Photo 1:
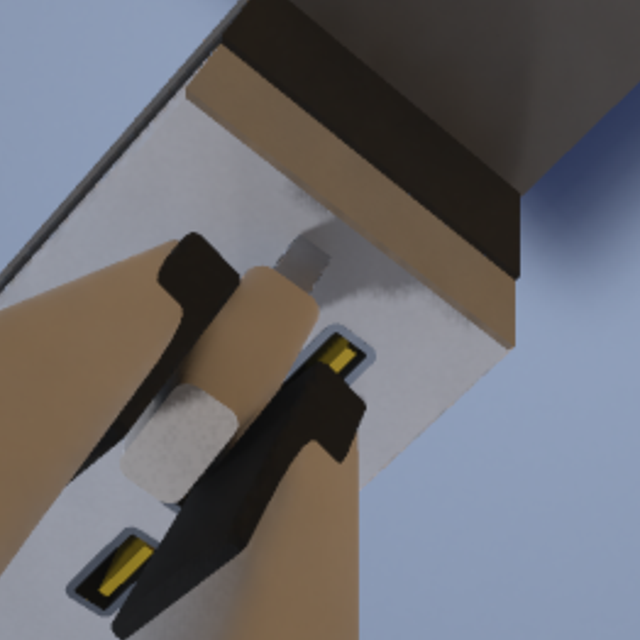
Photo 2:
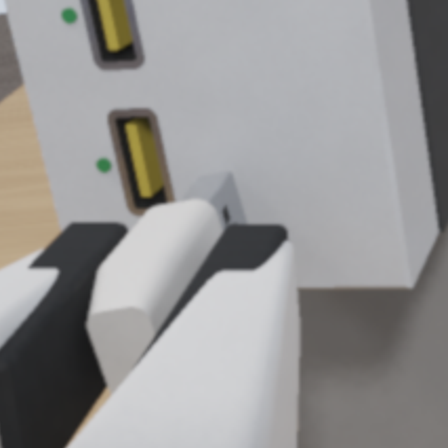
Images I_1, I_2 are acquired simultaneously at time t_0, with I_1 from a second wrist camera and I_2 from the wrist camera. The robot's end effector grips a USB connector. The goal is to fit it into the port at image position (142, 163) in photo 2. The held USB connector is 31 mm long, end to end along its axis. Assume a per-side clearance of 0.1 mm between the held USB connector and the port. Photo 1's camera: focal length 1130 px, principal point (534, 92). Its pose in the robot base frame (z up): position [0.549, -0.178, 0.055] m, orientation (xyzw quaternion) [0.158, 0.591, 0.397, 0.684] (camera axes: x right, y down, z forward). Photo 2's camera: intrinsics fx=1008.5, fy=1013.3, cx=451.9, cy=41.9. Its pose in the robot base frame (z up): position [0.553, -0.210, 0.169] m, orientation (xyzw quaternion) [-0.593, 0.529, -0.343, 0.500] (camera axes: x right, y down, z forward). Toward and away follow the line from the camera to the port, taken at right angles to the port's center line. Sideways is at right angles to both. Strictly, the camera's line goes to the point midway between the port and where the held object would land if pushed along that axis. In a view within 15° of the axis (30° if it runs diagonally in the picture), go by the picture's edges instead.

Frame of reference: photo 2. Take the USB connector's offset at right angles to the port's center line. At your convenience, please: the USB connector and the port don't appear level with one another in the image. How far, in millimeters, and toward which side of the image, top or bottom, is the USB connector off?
Toward the bottom, 12.2 mm
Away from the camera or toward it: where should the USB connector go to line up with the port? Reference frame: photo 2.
Away from it
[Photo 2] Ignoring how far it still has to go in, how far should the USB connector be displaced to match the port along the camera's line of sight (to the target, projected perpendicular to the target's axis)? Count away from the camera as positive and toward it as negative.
+3.9 mm
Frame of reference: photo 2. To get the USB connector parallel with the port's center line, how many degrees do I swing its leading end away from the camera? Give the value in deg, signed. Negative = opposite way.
-6
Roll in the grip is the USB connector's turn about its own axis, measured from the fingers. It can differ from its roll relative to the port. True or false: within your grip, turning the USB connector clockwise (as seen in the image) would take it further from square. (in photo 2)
False
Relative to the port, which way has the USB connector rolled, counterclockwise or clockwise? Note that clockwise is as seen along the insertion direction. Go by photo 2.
counterclockwise
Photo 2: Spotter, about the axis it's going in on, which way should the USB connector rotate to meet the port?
Clockwise
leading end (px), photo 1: (285, 283)
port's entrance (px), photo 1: (317, 376)
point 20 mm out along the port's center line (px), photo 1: (283, 497)
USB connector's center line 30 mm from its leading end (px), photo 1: (182, 438)
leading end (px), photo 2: (228, 217)
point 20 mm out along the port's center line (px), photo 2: (48, 238)
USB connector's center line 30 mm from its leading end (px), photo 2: (136, 356)
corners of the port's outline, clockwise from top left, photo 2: (114, 117), (149, 115), (169, 208), (134, 208)
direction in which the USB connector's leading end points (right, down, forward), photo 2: [0.08, -0.27, 0.96]
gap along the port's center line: 0.5 mm
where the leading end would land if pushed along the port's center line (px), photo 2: (230, 215)
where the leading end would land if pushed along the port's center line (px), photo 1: (286, 281)
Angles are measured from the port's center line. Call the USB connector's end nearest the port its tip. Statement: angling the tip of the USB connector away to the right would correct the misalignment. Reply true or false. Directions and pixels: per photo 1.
false
